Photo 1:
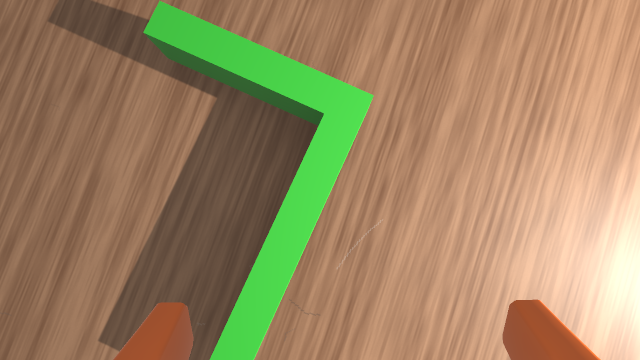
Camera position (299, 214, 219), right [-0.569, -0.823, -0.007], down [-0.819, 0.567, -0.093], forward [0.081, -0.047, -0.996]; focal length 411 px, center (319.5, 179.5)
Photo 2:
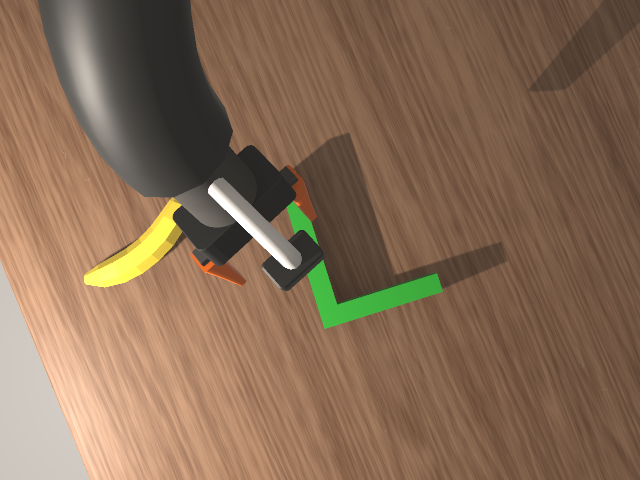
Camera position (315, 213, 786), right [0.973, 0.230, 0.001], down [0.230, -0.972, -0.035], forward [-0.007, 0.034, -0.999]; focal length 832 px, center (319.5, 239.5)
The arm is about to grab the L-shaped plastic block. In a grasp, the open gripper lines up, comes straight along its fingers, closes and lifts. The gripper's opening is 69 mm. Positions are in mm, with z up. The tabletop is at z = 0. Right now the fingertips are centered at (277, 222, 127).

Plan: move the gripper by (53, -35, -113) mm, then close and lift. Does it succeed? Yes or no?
Yes
